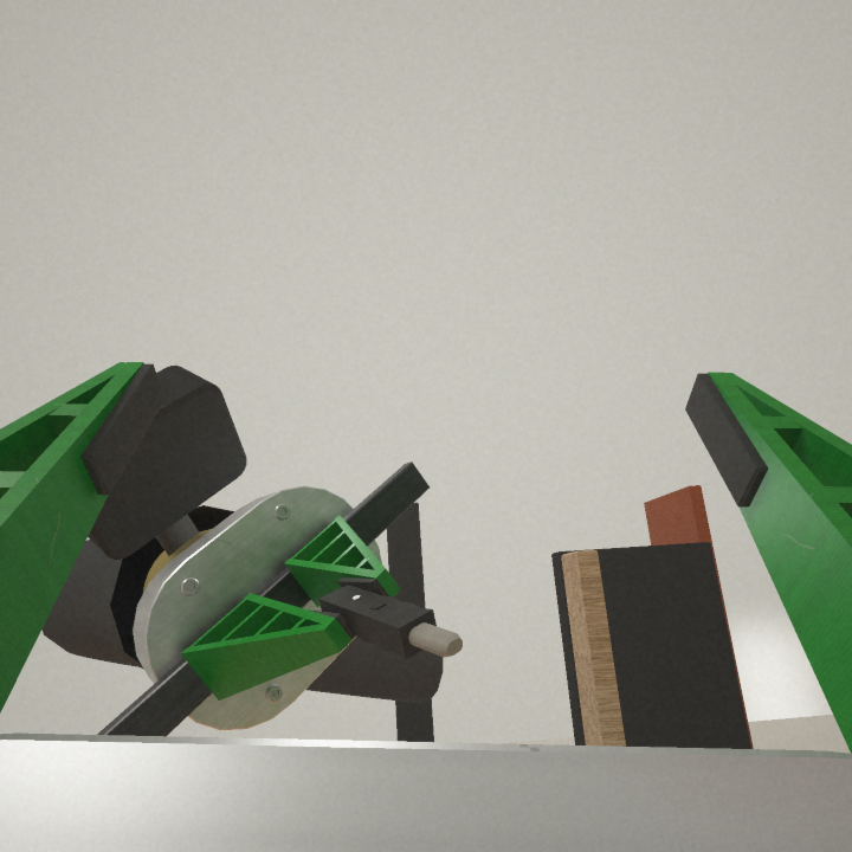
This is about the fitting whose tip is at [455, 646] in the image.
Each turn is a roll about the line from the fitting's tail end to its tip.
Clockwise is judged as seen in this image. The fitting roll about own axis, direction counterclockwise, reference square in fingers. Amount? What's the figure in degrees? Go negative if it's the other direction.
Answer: -20

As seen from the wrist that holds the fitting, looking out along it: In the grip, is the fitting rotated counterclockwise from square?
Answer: yes

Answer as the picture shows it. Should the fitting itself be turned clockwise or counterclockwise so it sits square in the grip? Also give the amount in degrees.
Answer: counterclockwise, 20 degrees
